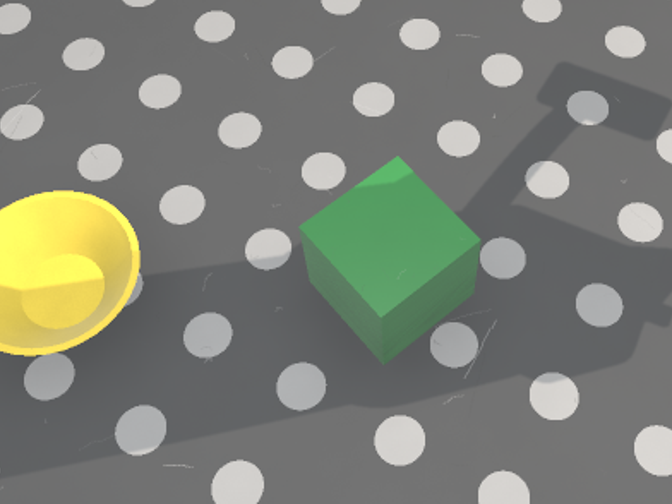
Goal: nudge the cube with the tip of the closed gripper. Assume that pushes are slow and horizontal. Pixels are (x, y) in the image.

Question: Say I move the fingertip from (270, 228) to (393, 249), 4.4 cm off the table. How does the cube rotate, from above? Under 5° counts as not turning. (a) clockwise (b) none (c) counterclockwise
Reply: c
